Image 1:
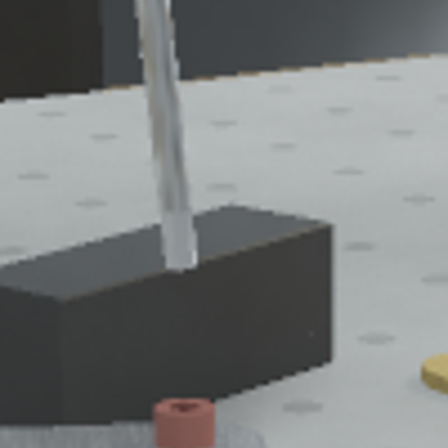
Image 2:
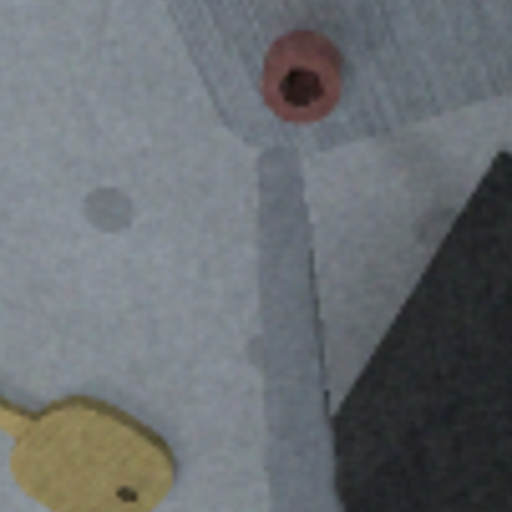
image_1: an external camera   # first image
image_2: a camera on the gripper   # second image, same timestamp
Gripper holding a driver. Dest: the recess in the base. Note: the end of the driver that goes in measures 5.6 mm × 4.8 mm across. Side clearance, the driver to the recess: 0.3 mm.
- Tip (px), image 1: (182, 267)
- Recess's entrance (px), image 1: (184, 406)
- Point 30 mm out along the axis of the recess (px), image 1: (181, 239)
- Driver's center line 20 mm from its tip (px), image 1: (169, 152)
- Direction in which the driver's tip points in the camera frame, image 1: [0.10, 0.96, 0.26]
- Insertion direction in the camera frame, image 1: [0.01, 0.95, 0.33]
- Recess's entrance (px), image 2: (300, 87)
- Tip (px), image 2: (279, 164)
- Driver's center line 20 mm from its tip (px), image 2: (286, 271)
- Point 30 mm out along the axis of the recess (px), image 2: (285, 206)
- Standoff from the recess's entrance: 26 mm
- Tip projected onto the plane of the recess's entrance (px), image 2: (293, 67)
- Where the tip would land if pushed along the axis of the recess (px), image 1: (185, 411)
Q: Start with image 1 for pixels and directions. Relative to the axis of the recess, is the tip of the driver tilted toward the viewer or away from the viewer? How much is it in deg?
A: 4° toward
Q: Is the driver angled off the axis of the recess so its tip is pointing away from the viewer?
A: No
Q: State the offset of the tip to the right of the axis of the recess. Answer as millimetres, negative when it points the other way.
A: 0
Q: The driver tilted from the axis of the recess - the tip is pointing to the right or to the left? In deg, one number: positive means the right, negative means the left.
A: 5
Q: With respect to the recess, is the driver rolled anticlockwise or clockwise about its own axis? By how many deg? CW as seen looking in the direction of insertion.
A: Can't tell exactly from this view: probably between 23° clockwise and 8° anticlockwise. I'd look again from closer, or from another side.
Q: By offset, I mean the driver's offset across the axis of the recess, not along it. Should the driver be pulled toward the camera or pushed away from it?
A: pushed
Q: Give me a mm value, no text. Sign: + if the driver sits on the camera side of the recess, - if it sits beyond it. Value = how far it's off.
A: 3
